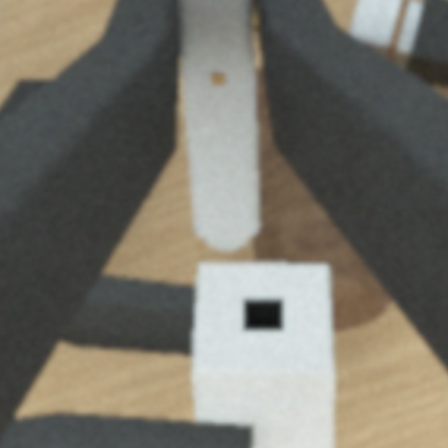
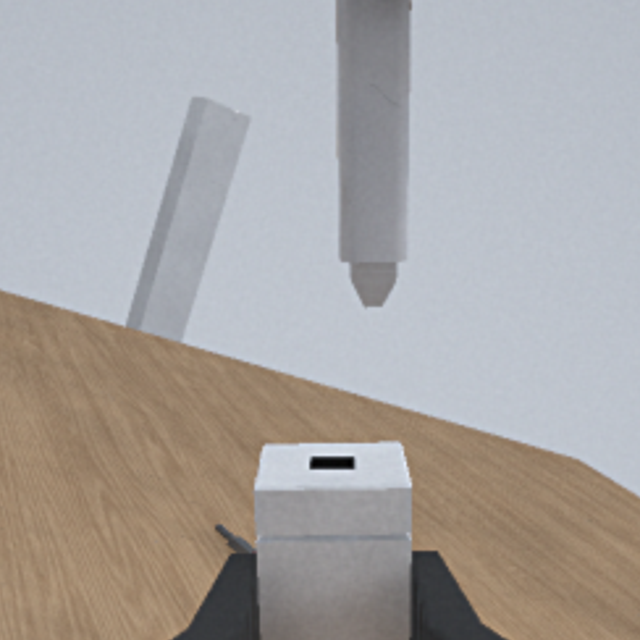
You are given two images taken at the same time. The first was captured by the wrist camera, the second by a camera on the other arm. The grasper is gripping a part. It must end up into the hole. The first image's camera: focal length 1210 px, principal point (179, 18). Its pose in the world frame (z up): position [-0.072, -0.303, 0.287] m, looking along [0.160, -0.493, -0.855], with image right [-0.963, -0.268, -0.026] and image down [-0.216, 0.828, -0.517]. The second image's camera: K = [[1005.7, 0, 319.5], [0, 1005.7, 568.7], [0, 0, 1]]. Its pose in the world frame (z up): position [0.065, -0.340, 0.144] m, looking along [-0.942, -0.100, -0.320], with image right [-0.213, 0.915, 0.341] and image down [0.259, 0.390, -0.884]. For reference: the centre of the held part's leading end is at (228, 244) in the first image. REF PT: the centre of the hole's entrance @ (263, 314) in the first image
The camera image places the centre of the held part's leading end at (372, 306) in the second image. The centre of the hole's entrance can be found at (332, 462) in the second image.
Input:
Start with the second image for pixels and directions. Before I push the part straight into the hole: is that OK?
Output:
Not yet. Turn the part 2° clockwise, as seen from its rear end. Move the part 5.2 mm left and 4.0 mm away from the camera. Then guide it straight in.
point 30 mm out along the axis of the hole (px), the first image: (258, 166)
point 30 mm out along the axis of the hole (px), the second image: (329, 224)
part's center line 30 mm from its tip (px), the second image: (372, 25)
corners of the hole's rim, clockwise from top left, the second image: (311, 457), (353, 456), (354, 469), (310, 469)
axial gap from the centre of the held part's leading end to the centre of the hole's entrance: 20.9 mm
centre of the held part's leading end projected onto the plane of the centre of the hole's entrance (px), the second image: (372, 471)
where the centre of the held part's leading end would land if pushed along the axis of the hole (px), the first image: (233, 343)
